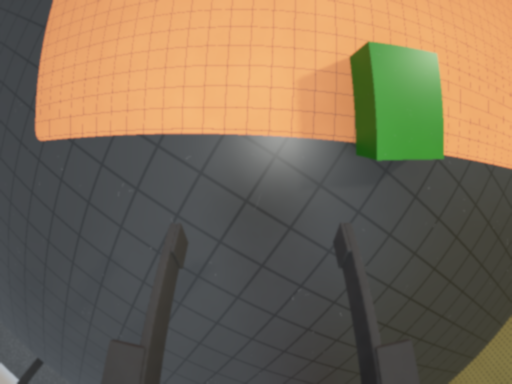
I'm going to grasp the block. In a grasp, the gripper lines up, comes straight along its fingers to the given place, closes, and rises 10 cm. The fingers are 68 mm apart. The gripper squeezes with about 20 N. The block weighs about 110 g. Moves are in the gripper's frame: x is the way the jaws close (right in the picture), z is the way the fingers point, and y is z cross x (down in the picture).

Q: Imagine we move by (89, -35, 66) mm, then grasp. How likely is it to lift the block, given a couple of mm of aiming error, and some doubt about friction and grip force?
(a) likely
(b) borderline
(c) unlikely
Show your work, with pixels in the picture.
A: Open fingertips: (353, 102) and (440, 114)
Their height above the table: 23 mm
Way in: clear.
The fingers overlap it by 16 mm from their tips.
Width at the pads: 52 mm
Once gripped, the pads press on it head-on.
Weight: about 110 g
Center of mass: (398, 104)
The pads can hold that.
Answer: a

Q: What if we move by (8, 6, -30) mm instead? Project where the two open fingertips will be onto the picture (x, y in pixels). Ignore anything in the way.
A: (195, 302) and (363, 298)

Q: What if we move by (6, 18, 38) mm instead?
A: (214, 201) and (325, 200)
